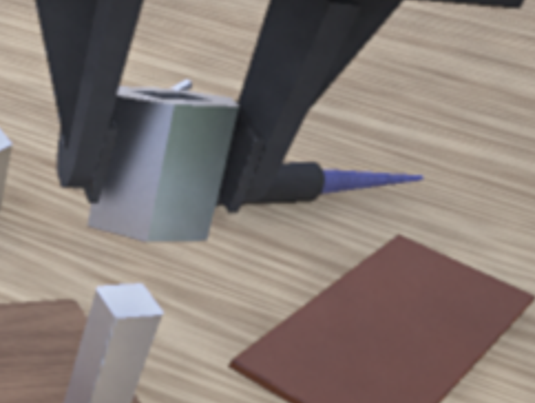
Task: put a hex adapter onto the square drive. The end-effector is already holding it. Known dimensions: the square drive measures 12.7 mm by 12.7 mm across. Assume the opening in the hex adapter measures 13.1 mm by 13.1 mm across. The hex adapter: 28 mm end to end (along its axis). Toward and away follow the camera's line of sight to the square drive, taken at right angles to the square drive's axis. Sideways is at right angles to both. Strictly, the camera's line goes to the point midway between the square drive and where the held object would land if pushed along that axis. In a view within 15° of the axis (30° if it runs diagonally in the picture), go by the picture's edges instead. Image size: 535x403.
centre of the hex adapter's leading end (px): (146, 226)
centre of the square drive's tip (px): (129, 300)
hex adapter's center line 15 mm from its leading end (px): (159, 158)
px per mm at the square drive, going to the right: 4.2
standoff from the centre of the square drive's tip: 0.0201 m
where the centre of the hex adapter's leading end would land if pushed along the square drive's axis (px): (123, 299)
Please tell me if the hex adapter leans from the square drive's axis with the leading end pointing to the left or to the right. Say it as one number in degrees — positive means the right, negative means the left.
6
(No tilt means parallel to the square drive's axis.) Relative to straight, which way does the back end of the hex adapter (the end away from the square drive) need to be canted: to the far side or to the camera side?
Camera side
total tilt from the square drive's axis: 16°
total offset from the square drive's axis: 0.0015 m
